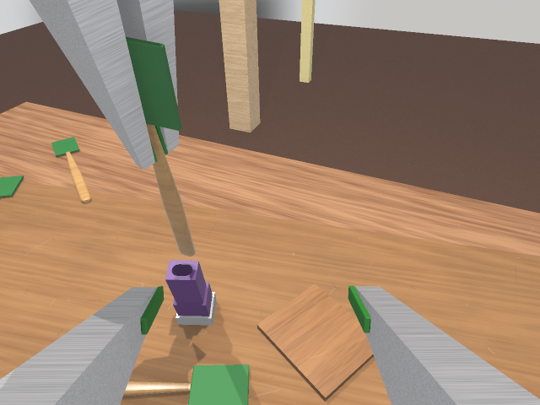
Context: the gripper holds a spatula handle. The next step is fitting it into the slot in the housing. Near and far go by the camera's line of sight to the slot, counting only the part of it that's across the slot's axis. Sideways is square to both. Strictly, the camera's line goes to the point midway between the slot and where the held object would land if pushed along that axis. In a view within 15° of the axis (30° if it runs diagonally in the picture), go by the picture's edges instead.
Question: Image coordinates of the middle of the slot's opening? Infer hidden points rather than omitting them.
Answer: (182, 269)

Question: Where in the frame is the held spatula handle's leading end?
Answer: (188, 253)

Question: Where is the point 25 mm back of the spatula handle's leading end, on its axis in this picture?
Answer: (182, 235)

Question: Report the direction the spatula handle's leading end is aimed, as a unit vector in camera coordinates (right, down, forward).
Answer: [-0.03, 0.57, 0.82]

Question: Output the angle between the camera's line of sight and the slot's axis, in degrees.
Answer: 32

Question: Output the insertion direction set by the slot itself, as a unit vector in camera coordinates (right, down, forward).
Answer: [0.03, 0.64, 0.77]

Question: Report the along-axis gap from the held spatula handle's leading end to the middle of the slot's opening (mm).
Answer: 11.7

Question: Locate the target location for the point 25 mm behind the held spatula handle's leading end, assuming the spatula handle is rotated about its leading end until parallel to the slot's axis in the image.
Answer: (181, 233)

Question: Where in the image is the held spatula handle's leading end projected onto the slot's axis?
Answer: (178, 261)

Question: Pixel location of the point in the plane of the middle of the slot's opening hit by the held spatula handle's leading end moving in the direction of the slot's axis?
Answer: (191, 262)

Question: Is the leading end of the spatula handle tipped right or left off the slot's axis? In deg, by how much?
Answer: 1° left

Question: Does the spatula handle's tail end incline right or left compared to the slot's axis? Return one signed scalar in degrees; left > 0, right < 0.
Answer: -1

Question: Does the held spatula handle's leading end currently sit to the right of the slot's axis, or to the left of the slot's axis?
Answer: Right

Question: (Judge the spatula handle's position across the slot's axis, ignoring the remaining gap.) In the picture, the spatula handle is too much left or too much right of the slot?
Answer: Too much right

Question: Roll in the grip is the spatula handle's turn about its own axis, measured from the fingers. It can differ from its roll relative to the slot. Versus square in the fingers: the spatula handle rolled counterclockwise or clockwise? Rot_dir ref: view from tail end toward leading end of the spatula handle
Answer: Counterclockwise

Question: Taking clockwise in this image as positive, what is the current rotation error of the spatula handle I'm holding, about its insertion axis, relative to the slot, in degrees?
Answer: +13°

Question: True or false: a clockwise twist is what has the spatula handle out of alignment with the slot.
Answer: True

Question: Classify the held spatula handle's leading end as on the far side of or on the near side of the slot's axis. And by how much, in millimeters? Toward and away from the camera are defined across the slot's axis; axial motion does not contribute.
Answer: 2.9 mm to the far side

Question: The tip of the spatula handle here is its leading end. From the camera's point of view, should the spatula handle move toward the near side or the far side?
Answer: Toward the near side.

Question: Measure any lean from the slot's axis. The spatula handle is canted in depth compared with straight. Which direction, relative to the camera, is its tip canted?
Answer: Away from the camera

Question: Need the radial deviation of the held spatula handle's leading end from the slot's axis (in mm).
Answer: 8.0
